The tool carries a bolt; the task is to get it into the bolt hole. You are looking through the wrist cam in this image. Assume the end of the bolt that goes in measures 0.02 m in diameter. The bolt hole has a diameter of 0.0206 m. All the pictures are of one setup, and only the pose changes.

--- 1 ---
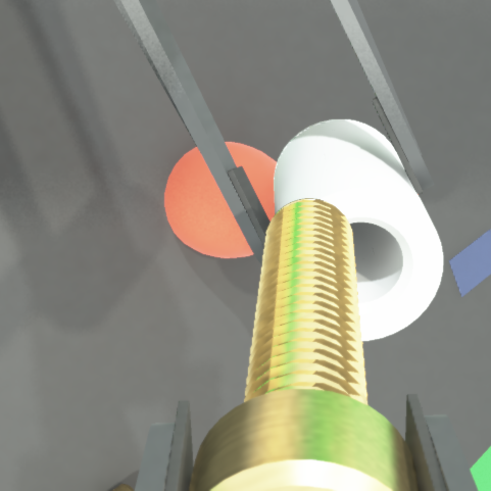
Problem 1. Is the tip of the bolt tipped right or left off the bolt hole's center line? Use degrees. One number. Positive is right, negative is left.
3.7
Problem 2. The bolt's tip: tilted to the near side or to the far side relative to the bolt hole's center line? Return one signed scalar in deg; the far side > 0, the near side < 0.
-1.3
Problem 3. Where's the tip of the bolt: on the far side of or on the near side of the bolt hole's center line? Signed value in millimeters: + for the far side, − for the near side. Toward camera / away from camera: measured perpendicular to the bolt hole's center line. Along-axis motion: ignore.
-10
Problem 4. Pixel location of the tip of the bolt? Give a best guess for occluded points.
(309, 236)
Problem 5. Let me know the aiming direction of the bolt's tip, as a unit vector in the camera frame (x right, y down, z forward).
[0.04, -0.38, 0.93]

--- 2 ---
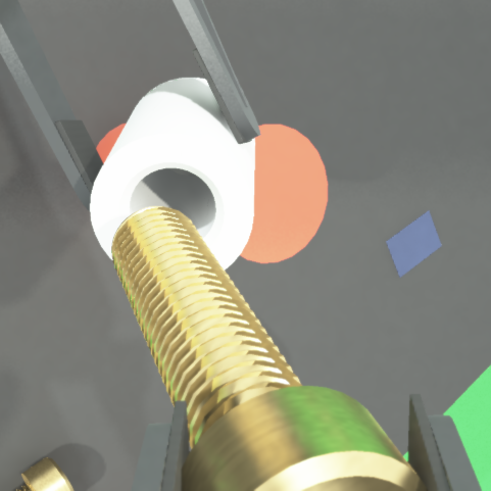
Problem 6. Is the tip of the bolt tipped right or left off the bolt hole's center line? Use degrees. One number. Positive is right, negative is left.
-17.8
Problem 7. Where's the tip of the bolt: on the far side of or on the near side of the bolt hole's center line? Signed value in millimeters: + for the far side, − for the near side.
3
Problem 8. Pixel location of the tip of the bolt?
(154, 245)
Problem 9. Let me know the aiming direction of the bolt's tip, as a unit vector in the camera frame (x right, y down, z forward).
[-0.33, -0.35, 0.87]

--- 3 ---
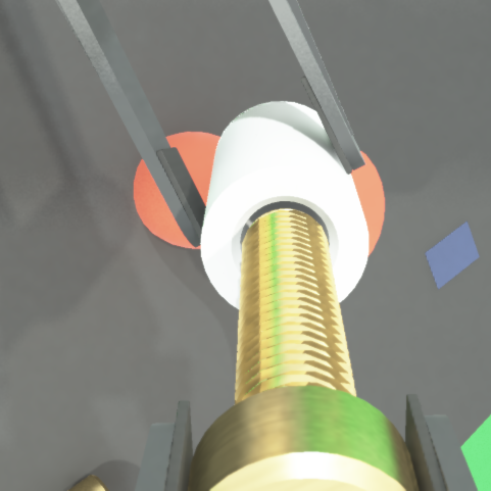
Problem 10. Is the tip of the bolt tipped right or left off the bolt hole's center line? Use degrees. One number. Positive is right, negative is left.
0.0
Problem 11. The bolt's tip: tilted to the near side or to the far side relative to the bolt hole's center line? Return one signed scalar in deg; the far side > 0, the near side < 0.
0.0
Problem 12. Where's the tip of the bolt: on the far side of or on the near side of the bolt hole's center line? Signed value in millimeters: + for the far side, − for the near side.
0
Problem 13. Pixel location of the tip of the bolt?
(285, 247)
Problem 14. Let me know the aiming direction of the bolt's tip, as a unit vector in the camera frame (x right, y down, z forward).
[-0.02, -0.35, 0.94]

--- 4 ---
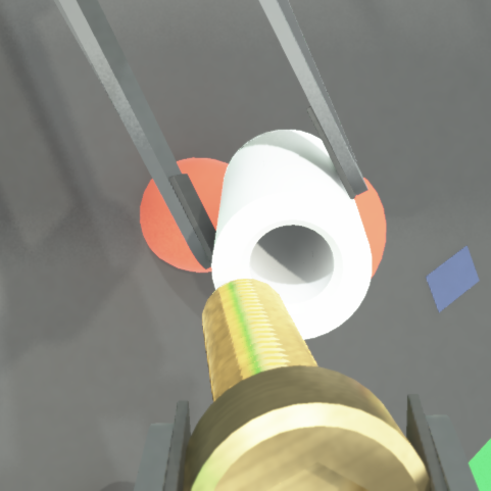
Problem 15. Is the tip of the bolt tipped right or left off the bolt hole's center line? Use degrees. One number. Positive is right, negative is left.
-6.0
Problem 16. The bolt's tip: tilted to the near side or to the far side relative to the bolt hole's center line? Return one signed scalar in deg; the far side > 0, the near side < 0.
10.6
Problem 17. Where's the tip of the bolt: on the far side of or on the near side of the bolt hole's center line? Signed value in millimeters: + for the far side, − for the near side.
8
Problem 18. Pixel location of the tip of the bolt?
(244, 318)
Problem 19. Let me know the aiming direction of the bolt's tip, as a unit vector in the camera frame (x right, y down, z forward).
[-0.12, -0.14, 0.98]

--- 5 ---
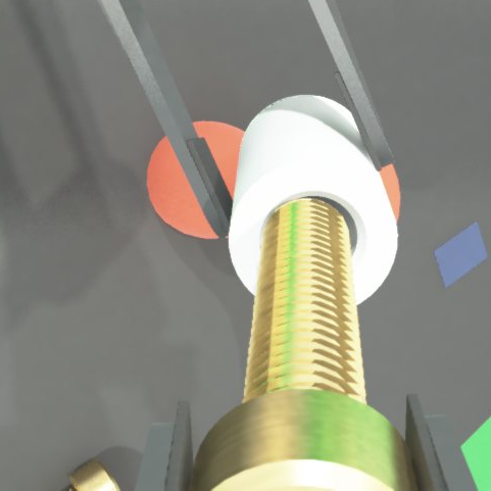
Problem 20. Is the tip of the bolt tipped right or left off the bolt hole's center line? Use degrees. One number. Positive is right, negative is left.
2.2
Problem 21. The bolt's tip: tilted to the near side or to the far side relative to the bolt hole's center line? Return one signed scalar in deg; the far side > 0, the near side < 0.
-1.1
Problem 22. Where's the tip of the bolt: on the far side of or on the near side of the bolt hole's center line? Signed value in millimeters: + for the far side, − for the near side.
-2
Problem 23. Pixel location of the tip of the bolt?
(306, 236)
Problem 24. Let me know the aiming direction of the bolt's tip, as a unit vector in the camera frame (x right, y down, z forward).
[0.03, -0.38, 0.93]

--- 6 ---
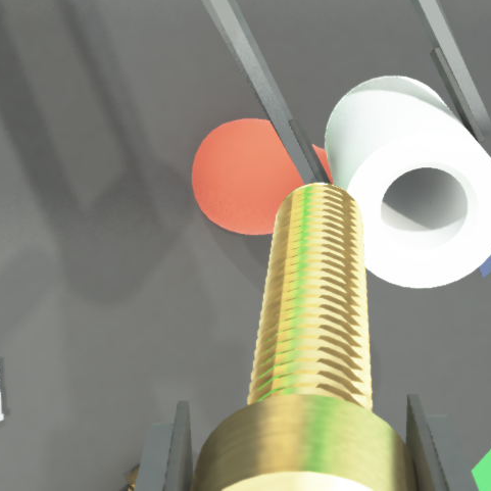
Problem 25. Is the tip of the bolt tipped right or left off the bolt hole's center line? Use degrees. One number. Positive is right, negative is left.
6.0
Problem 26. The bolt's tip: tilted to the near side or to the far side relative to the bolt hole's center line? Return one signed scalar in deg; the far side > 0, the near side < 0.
-3.0
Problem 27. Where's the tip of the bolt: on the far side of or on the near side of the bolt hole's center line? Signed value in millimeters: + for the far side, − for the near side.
-9
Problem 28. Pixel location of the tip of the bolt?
(319, 220)
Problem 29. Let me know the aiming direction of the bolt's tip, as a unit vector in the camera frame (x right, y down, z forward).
[0.06, -0.42, 0.90]
